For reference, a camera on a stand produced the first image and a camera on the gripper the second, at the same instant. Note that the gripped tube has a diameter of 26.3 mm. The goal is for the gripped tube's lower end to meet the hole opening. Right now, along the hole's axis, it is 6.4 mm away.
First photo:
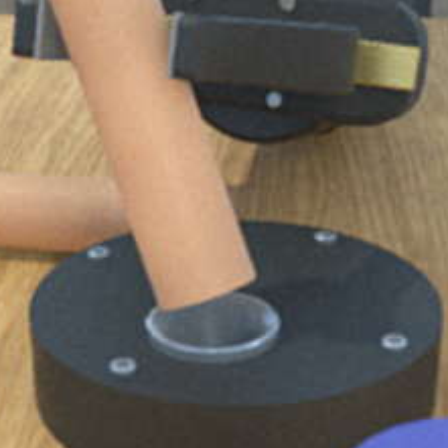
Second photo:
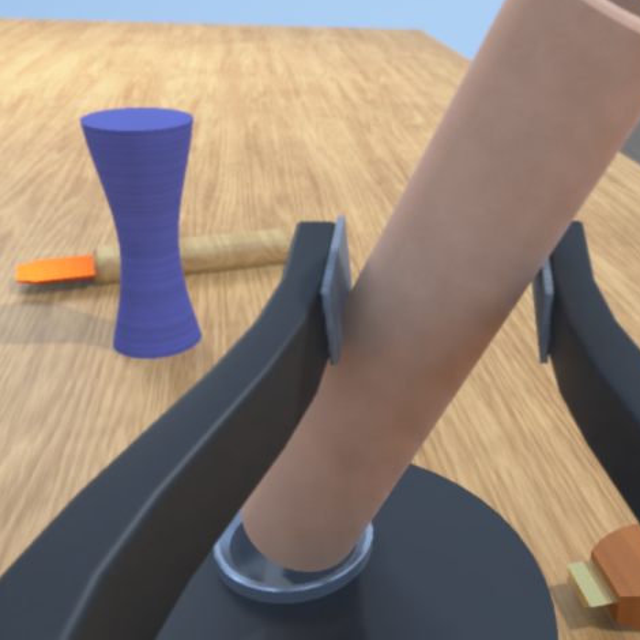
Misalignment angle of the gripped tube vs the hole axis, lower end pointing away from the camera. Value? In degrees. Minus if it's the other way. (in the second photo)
17
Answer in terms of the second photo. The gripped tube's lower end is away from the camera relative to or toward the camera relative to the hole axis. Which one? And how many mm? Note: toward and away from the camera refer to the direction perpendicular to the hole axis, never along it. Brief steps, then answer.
The second photo: lower end at (301, 516), hole at (294, 532)
The first photo: lower end at (208, 292), hole at (212, 319)
Let g be the gap along the axis, d the offset away from the second photo's camera, and s the offset to the right in the second photo
s ≈ 1.5 mm
In the second photo it looks 3.2 mm out along the axis: 0.77 g + 0.64 d = 3.2
In the first photo it looks 6.9 mm out along the axis: 0.89 g - 0.46 d + 0.05 s = 6.9
Solving: g = 6.3 mm, d = -2.6 mm
So: toward, 2.6 mm
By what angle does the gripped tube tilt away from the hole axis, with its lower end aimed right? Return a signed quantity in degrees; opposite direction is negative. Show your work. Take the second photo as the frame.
Lower end at (301, 516)
50 mm back along its center line: (395, 358)
If it were straight, that would be at (296, 306)
The difference has a component of 94.5 px right
At about 5.32 px/mm, that's 94.5 / 5.32 = 17.8 mm
Its top leans asin(17.8 / 50) = 21° that way, so its lower end points left
So: -21
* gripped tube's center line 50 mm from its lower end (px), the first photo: (143, 109)
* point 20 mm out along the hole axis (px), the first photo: (212, 249)
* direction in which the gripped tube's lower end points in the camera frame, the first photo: [0.33, 0.94, 0.12]
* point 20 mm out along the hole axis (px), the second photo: (292, 456)
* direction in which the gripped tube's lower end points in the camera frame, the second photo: [-0.46, 0.75, 0.48]
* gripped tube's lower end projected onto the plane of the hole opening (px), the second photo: (301, 539)
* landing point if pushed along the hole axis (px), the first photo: (208, 314)
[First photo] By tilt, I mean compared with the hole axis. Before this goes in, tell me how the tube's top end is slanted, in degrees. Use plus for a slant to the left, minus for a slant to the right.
+19°
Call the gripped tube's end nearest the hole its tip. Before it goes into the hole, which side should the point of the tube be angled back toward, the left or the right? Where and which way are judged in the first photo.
It should be angled back toward the left.
